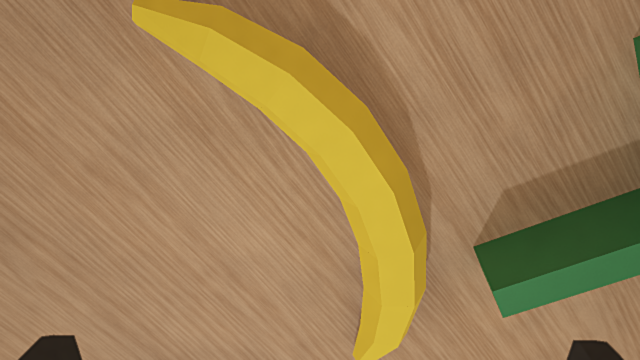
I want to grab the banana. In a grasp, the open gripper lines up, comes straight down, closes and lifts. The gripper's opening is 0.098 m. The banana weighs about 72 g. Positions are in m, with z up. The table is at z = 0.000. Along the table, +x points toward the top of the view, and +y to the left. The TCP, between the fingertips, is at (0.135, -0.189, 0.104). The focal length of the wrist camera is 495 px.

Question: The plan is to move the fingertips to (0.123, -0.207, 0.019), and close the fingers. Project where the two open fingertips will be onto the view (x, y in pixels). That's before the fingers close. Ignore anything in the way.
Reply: (240, 190) and (509, 192)

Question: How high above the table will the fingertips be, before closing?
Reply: 0.019 m

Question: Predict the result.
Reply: It slips out of the fingers as they lift.
